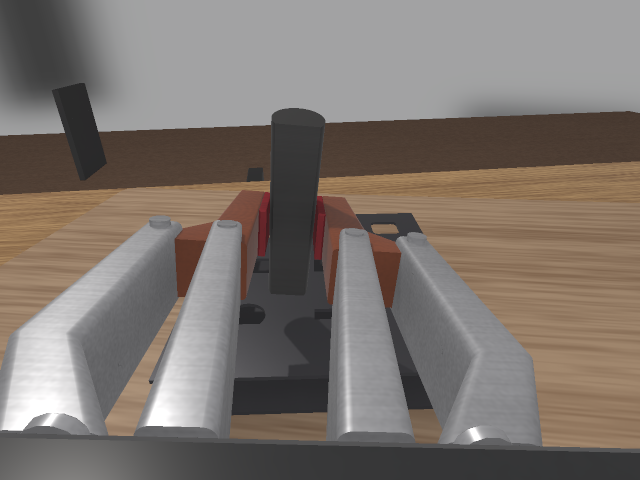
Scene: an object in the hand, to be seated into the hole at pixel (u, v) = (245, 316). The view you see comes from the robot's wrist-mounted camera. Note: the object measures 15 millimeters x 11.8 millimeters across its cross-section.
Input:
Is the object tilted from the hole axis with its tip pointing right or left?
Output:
left

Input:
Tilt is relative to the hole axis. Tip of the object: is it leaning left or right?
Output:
Left.

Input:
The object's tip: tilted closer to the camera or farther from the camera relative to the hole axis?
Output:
farther

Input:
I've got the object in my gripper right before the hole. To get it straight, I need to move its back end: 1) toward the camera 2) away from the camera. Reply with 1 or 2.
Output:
2

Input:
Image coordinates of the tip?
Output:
(287,286)

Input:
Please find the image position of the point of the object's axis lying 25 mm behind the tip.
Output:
(291,237)

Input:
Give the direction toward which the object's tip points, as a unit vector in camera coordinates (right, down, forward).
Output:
[-0.10, 0.76, 0.64]

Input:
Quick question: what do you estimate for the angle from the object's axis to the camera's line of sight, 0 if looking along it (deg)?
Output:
43

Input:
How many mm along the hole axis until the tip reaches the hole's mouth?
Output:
14 mm

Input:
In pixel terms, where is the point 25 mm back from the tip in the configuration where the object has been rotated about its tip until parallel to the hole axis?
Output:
(284,229)

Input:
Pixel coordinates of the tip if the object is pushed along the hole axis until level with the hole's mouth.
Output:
(289,315)

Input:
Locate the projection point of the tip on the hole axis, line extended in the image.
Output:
(241,287)
